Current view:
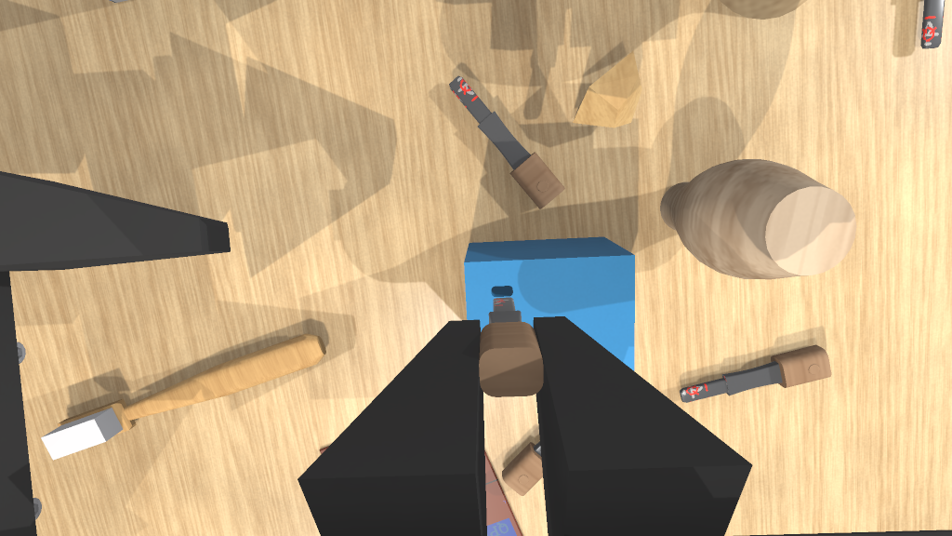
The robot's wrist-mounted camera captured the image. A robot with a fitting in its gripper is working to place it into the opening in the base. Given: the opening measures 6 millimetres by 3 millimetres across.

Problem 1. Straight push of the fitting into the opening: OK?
Yes. It's lined up and straight, so push it straight in.
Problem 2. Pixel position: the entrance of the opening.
(502, 291)
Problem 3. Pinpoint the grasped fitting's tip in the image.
(503, 300)
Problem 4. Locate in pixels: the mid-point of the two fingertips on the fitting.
(507, 339)
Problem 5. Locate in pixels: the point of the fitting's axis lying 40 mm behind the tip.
(509, 353)
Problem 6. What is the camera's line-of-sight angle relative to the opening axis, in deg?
13°
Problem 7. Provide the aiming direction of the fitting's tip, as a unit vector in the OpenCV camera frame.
[0.02, -0.18, 0.98]
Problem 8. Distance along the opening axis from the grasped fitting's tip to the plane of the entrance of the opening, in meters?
Unclear when looking along the axis: about 0.0000 to 0.0140 m. A look from the side would help.
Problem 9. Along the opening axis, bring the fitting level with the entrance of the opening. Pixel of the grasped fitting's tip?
(502, 291)
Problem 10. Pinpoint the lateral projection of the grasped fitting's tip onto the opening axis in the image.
(503, 300)
